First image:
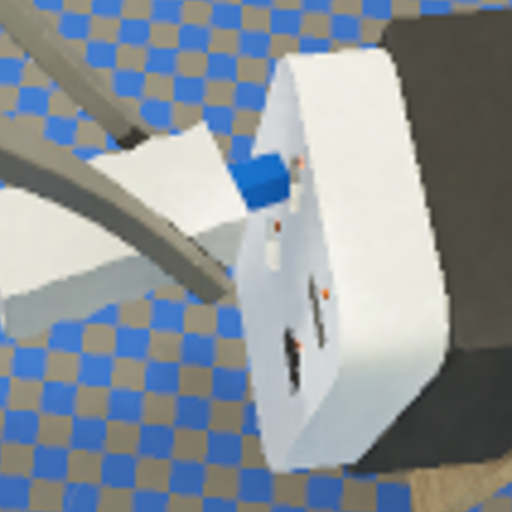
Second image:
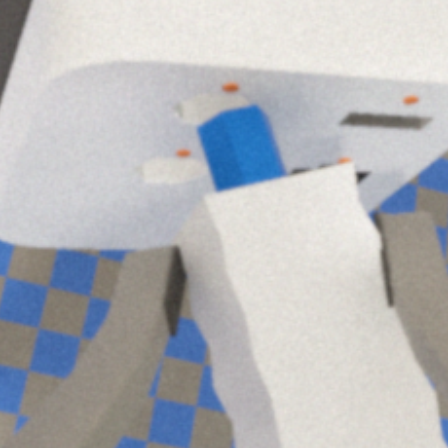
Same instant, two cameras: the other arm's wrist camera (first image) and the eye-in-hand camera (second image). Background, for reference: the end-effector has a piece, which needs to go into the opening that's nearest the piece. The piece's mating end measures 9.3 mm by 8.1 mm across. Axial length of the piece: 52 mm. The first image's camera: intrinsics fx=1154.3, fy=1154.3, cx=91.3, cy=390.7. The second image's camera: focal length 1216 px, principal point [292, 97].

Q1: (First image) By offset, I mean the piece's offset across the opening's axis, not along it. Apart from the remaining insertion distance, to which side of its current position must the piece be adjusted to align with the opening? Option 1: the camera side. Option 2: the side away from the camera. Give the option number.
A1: 2
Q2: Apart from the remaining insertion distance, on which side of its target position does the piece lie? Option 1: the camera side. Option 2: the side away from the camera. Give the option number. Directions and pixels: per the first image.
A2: 1
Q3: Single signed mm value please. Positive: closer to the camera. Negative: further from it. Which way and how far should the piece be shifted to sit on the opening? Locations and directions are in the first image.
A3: -5.0
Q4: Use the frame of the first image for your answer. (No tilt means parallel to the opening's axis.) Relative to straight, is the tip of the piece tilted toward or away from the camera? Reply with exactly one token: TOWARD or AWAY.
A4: AWAY
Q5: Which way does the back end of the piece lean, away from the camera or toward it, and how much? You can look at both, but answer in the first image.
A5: Toward the camera, 7.7 degrees.
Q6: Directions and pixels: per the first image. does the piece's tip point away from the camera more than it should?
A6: yes
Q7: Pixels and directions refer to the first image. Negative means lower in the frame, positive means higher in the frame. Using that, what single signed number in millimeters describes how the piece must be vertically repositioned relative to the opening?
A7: -1.9 mm
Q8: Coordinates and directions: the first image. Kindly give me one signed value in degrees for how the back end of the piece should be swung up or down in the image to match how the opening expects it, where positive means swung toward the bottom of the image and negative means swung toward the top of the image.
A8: -12.7°
